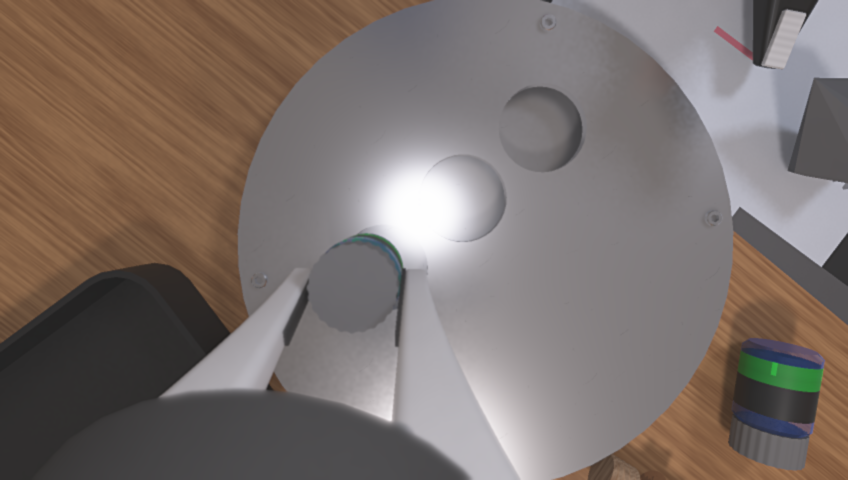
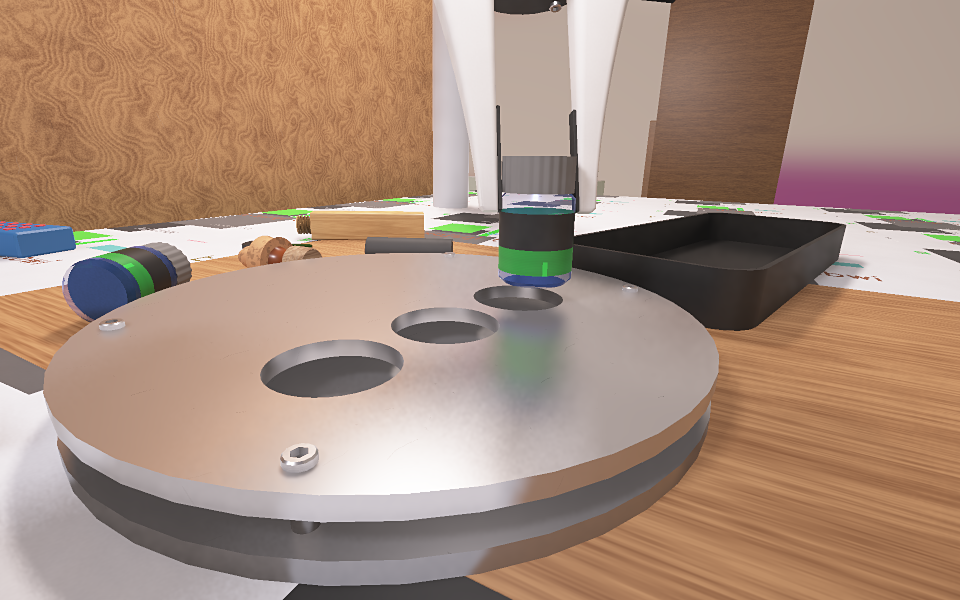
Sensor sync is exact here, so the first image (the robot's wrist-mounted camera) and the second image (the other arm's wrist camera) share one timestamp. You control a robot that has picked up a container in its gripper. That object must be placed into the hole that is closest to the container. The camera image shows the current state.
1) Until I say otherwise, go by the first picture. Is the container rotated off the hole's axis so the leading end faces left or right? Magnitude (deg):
1° left
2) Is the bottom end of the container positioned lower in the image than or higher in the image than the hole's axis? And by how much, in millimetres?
0.3 mm higher
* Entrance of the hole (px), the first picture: (384, 267)
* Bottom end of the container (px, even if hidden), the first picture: (367, 268)
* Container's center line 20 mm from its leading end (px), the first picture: (361, 276)
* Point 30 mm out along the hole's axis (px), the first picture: (377, 278)
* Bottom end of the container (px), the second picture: (534, 280)
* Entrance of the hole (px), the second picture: (517, 296)
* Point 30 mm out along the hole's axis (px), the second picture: (522, 215)
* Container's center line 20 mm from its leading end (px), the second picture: (536, 226)
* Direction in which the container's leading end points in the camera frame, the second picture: [-0.01, 0.96, 0.28]
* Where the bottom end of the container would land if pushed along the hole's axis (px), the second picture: (533, 296)
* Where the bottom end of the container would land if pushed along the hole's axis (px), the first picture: (369, 267)
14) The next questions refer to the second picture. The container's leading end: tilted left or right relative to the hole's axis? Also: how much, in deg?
1° right
